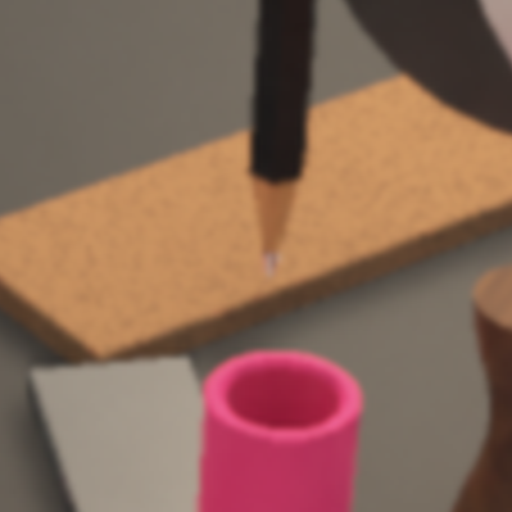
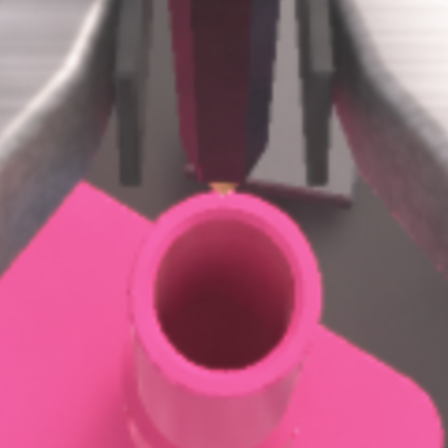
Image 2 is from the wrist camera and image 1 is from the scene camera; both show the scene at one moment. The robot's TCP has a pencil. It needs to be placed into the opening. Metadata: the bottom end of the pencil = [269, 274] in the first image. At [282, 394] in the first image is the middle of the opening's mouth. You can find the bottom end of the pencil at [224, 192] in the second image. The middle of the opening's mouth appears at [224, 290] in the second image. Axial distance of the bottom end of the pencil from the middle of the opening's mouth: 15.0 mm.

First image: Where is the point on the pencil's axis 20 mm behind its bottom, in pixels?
[278, 143]

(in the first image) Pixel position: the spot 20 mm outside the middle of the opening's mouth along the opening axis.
[292, 263]

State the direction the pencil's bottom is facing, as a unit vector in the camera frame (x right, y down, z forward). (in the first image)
[0.00, 0.76, 0.64]

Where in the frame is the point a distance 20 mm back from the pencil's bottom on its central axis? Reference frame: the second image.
[224, 131]

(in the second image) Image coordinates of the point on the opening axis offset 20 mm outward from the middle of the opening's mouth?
[230, 236]

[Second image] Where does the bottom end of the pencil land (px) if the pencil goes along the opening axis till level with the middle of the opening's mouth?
[220, 235]

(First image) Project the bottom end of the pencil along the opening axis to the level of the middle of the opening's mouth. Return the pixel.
[262, 372]

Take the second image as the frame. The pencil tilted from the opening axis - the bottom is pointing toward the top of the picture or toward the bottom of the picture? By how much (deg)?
3° up

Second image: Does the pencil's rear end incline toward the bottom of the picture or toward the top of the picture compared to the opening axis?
down

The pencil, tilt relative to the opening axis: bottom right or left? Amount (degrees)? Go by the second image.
1° right

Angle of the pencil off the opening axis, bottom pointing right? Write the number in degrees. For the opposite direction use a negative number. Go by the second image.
1

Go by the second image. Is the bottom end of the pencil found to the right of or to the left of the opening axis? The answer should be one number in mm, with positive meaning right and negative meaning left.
-0.4

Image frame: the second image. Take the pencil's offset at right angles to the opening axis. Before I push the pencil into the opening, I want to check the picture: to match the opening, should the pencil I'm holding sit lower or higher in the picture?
lower

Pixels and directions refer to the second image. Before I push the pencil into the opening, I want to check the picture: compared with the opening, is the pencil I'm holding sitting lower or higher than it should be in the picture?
higher
